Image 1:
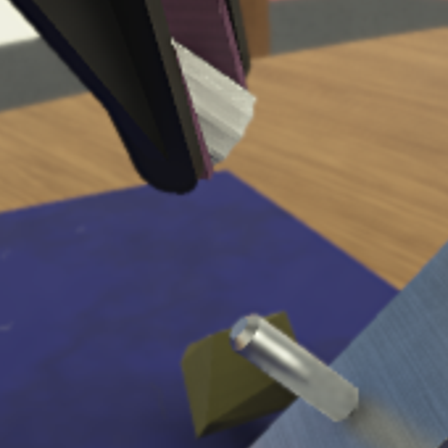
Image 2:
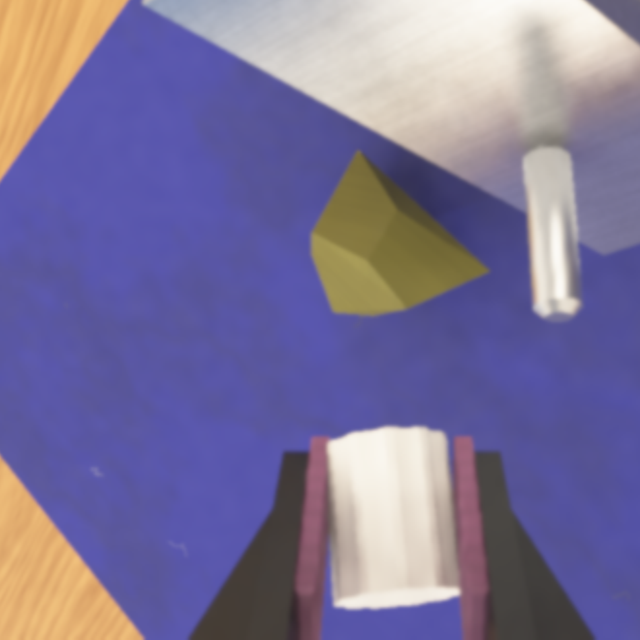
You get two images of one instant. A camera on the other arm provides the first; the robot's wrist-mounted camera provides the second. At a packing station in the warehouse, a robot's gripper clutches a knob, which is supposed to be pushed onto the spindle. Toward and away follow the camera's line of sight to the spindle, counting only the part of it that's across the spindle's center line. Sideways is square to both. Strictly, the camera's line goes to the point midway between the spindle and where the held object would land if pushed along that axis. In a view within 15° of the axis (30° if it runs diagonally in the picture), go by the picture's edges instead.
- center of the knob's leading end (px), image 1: (224, 132)
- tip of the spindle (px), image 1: (238, 327)
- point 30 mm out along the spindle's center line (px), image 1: (85, 217)
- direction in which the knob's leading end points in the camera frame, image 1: [0.79, 0.46, 0.41]
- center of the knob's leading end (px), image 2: (385, 444)
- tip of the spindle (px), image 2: (559, 316)
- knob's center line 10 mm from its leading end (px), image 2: (393, 531)
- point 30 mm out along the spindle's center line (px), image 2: (577, 554)
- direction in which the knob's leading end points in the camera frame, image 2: [-0.09, -0.88, 0.47]
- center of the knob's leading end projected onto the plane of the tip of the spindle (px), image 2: (386, 296)
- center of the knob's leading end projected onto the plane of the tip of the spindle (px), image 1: (311, 201)

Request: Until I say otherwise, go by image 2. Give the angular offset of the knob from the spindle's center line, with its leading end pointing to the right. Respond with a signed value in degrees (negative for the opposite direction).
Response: -5

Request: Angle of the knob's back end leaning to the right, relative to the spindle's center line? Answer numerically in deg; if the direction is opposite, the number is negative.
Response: +5

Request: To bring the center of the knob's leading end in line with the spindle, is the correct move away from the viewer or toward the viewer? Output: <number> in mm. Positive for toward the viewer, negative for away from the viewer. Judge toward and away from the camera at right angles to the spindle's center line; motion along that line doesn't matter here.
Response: -9.2

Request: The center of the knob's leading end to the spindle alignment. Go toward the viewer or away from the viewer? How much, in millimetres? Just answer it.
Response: 9.2 mm away

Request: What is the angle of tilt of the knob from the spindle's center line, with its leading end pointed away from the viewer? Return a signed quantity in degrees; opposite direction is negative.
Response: 0
